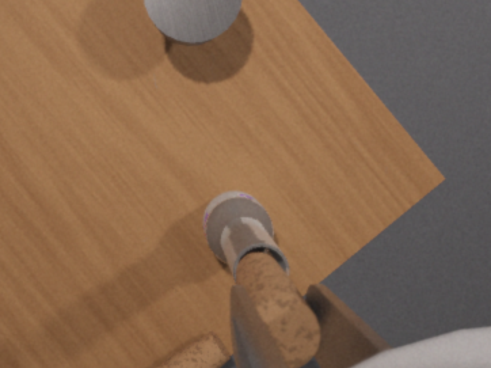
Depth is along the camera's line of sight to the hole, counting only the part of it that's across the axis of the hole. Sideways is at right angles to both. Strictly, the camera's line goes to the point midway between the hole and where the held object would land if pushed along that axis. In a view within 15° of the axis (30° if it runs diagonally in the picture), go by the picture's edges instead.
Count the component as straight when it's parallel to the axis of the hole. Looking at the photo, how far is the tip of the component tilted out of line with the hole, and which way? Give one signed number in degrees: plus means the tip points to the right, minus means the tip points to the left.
2°

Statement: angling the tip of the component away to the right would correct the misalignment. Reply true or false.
false

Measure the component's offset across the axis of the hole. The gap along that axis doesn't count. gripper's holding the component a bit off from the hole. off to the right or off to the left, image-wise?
to the left

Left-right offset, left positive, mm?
1.7 mm

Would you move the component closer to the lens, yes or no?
No

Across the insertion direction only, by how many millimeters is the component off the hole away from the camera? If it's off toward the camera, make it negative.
-5.7 mm

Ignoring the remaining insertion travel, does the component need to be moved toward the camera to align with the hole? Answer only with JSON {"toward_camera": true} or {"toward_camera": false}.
{"toward_camera": false}
